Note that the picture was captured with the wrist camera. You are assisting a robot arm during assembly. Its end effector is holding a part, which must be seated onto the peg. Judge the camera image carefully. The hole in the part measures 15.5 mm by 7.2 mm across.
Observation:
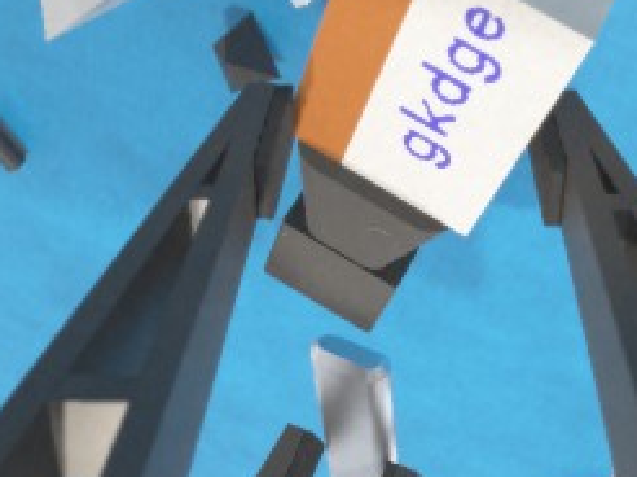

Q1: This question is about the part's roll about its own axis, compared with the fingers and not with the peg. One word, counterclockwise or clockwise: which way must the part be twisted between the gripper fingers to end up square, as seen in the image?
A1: counterclockwise
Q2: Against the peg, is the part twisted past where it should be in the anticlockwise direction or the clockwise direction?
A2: anticlockwise
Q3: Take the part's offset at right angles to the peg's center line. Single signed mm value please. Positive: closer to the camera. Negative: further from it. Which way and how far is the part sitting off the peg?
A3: -1.2
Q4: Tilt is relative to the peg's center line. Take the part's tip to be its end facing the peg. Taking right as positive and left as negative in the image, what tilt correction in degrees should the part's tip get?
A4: 18°
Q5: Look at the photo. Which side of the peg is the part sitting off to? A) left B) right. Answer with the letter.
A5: A
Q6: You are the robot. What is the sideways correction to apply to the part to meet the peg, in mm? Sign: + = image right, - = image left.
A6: +1.5 mm
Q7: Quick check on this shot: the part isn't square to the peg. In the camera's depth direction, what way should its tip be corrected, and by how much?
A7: Toward the camera, 15°
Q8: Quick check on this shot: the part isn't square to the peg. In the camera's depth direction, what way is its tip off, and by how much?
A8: Away from the camera, 15°
